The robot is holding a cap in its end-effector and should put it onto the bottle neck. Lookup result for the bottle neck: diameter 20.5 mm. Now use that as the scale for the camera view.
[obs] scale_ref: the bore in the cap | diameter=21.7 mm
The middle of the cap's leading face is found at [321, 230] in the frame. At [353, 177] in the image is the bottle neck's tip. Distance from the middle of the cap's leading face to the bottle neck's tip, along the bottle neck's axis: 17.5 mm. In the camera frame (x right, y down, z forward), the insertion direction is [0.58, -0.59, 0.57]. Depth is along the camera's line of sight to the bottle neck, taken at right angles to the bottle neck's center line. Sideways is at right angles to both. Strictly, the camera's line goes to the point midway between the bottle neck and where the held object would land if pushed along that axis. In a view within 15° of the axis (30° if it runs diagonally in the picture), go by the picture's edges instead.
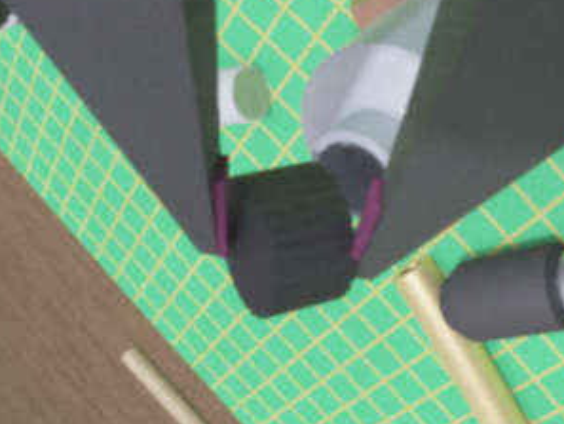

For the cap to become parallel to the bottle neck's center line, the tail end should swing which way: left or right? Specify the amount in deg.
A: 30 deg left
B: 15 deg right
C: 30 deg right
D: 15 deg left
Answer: C
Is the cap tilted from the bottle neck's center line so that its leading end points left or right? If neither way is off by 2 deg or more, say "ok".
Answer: Right
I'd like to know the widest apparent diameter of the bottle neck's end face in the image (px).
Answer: 96
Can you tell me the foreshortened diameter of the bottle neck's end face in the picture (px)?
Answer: 71
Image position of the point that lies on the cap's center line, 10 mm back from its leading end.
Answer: [273, 241]
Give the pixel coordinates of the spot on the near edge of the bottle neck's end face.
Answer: [378, 150]
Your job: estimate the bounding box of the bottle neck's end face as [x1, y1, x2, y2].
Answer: [311, 134, 396, 218]
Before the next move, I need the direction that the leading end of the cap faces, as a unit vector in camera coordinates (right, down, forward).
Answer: [0.93, -0.23, 0.30]
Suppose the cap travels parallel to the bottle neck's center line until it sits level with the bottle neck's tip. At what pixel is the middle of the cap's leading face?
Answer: [363, 184]
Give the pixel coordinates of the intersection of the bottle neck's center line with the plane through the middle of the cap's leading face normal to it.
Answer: [310, 222]
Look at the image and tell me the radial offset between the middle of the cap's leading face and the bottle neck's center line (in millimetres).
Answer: 2.6
